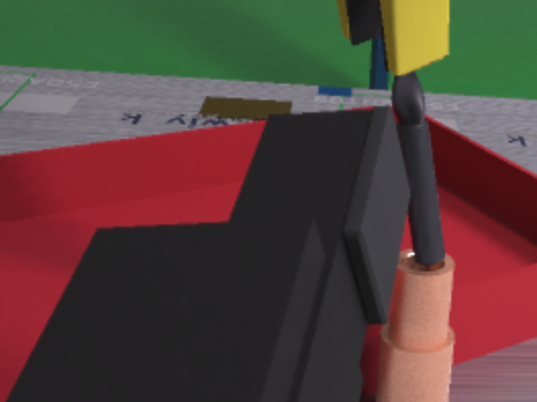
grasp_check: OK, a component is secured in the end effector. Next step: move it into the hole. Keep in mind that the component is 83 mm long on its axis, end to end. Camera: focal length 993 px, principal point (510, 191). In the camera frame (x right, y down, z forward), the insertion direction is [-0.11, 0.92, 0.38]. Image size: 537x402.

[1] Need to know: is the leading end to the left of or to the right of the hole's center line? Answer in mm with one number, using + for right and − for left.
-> 1.6
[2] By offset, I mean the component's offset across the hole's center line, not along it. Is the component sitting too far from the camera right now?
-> No
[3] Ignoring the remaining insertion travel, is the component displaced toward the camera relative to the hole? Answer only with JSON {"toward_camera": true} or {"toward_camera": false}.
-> {"toward_camera": true}
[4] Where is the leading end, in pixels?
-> (430, 260)
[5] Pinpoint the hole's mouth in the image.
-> (424, 261)
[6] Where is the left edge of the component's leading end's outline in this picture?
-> (417, 261)
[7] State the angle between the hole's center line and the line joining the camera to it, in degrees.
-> 63
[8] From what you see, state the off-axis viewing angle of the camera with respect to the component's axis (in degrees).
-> 66
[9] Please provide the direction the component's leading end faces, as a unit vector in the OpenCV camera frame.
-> [0.10, 0.93, 0.35]
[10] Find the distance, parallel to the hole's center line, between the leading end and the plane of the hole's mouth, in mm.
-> 2.0 mm
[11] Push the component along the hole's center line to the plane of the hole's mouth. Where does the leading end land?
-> (429, 267)
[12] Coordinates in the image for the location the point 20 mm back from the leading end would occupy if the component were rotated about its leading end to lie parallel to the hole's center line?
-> (436, 189)
